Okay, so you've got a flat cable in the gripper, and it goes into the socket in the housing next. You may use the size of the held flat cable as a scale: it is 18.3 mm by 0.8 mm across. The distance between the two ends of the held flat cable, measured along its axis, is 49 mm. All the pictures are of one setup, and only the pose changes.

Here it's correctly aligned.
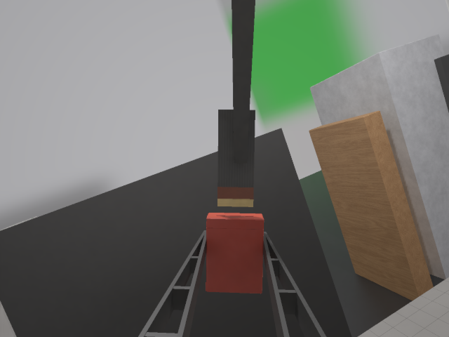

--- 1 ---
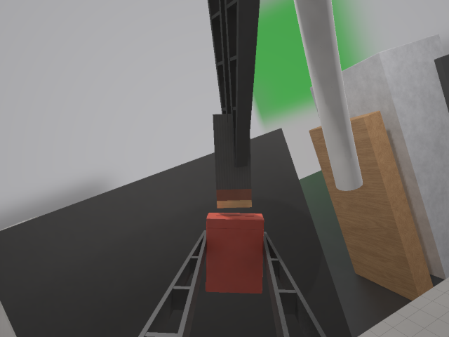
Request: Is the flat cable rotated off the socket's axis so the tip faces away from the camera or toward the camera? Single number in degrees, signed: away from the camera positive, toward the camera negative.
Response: +6
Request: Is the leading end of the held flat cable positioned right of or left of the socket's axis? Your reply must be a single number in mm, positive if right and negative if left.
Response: -0.5
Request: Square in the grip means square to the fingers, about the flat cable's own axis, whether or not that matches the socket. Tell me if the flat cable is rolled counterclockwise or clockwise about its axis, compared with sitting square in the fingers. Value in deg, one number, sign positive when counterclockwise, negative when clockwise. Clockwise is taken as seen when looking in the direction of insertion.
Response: -30
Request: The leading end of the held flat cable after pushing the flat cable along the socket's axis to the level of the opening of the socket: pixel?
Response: [234, 213]

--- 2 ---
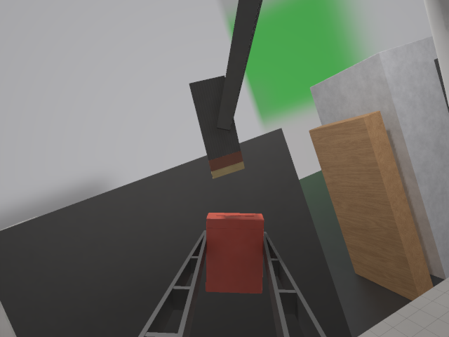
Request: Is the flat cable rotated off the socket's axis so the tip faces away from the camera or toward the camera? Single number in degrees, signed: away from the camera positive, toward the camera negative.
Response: +12
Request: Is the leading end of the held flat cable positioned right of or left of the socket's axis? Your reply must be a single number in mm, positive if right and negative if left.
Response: -3.5
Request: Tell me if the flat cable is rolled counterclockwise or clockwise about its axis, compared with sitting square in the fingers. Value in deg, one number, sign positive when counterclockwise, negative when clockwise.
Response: +17
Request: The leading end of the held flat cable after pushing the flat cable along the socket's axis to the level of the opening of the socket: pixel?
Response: [228, 212]

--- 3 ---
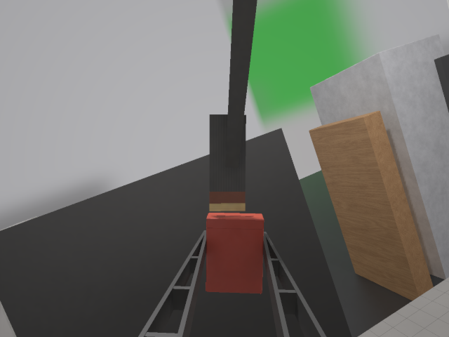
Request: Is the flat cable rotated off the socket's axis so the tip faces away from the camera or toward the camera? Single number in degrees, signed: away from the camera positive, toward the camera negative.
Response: 0
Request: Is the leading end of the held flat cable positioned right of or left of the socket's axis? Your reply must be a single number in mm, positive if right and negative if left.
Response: -4.0
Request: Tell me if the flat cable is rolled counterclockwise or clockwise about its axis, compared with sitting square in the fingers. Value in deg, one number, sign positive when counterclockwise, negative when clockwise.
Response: +6
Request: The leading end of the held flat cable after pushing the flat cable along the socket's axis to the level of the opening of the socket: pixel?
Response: [227, 215]

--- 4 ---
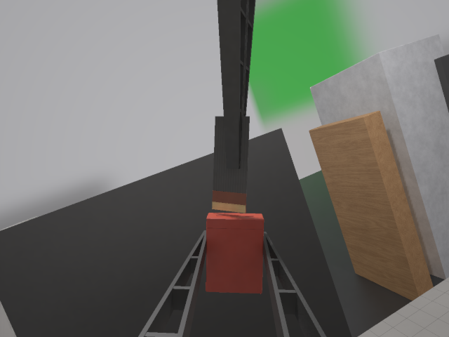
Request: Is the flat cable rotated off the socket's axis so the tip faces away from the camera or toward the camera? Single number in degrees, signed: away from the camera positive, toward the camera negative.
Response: 0
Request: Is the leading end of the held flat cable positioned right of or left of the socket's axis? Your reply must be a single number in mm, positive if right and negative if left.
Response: -3.4
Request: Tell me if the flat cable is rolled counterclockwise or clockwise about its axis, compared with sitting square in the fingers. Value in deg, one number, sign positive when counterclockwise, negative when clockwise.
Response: 0
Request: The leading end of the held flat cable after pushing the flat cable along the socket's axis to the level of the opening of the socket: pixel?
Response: [228, 214]

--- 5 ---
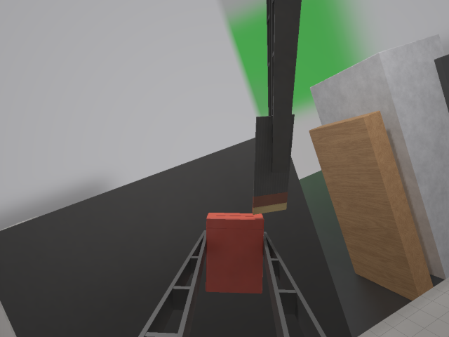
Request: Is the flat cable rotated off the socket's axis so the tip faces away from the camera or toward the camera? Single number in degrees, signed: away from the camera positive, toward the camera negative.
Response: +17
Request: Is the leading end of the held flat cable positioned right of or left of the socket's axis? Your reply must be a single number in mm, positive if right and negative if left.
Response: +17.4
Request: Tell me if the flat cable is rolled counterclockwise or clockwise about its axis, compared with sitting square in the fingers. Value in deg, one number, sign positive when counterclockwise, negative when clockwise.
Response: +19
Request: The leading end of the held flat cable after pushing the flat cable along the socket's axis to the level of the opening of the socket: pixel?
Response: [269, 217]

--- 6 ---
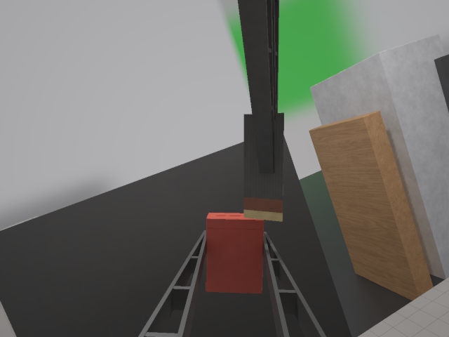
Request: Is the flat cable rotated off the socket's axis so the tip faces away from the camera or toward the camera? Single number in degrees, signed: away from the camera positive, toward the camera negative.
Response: +2
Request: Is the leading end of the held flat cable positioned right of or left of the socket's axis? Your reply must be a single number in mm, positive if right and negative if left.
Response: +13.5
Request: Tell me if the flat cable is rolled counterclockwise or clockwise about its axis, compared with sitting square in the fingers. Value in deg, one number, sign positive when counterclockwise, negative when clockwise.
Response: 0
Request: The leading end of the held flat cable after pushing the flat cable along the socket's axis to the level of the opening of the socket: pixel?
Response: [262, 222]

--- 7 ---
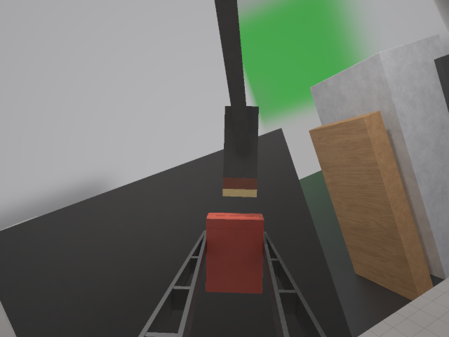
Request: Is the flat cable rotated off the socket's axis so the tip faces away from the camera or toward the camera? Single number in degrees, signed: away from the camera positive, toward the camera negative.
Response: -6
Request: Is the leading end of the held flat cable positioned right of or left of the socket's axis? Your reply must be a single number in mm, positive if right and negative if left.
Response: +2.2
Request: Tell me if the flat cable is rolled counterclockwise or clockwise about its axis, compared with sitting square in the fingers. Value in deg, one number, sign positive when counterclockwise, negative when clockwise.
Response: -2
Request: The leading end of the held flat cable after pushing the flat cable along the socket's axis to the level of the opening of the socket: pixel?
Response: [239, 212]
